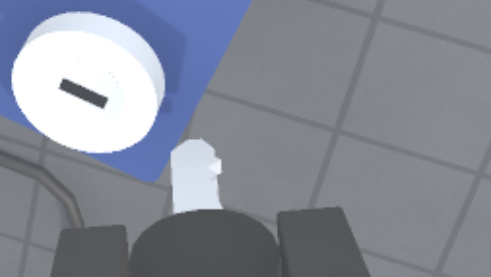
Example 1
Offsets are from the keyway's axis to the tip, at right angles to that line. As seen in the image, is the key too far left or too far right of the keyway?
Too far right

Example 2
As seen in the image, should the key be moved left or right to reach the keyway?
Left

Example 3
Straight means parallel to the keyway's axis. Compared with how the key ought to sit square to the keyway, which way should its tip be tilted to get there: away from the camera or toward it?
Toward it

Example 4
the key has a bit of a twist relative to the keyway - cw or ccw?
ccw

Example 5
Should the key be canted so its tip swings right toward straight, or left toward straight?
Right

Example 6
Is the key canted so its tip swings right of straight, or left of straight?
Left
